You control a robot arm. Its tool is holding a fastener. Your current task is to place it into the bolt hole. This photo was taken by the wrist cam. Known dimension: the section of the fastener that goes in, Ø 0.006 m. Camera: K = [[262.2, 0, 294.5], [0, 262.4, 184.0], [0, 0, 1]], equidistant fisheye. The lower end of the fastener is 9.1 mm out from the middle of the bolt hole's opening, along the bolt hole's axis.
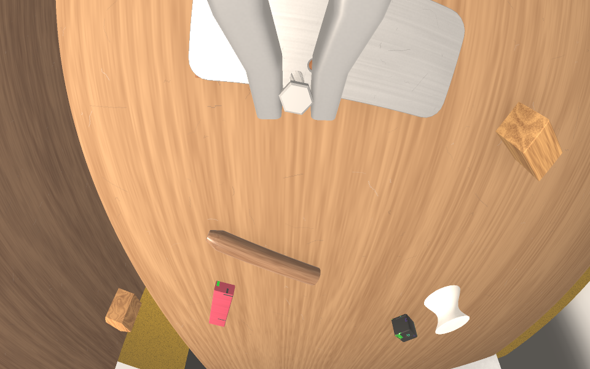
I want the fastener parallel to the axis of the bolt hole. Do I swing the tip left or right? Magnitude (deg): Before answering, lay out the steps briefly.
Tip at (296,77)
30 mm back along its center line: (296,94)
If it were straight, that would be at (296,94)
The difference has a component of 0.0 px right
At about 3.15 px/mm, that's 0.0 / 3.15 = 0.0 mm
Its back end leans asin(0.0 / 30) = 0° that way
So: 0 degrees
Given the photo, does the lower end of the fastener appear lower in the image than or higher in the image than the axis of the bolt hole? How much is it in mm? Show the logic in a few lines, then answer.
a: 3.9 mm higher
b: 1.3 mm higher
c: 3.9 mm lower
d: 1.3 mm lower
Tip at (296,77), bolt hole at (315,65)
Gap along the axis ≈ 9.1 mm
Pushed straight in, it lands at (297,73)
Its miss has a component of 8.2 px toward the bottom of the picture
Scale that way ≈ 2.11 px/mm
Offset = 8.2 / 2.11 = 3.9 mm
So: c
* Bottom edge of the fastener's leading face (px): (296,83)
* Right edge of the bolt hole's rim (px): (322,65)
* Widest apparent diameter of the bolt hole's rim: 14 px
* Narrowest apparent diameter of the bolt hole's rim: 13 px
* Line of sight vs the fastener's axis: 11 degrees
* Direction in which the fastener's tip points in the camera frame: [0.01, -0.56, 0.83]
